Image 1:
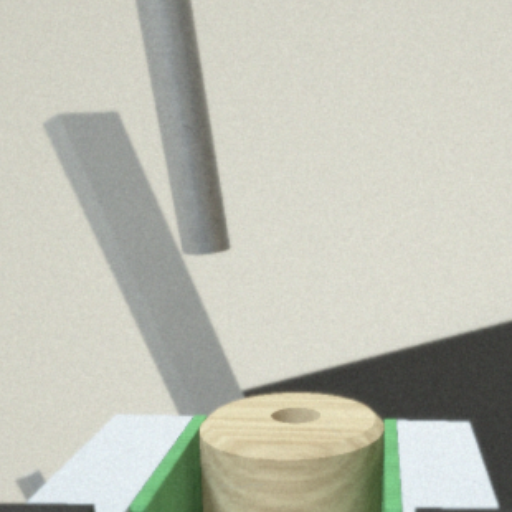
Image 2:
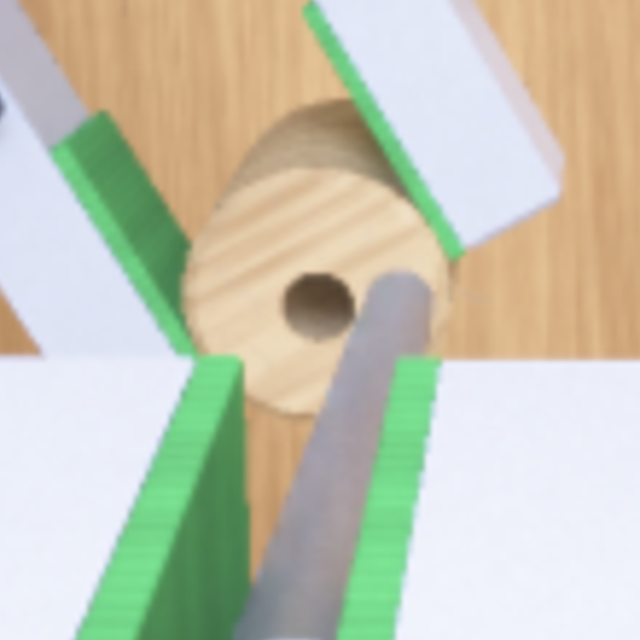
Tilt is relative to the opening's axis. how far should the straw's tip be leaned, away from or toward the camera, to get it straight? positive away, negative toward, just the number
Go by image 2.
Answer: -9°

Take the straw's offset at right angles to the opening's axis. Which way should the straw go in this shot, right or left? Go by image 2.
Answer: It should go left.

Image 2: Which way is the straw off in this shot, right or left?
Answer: It's off to the right.

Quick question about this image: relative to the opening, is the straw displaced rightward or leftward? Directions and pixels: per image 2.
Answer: It's displaced rightward.

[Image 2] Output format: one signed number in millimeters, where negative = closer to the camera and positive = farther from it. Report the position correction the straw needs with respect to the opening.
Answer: 10.2

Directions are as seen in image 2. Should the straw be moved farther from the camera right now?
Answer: Yes
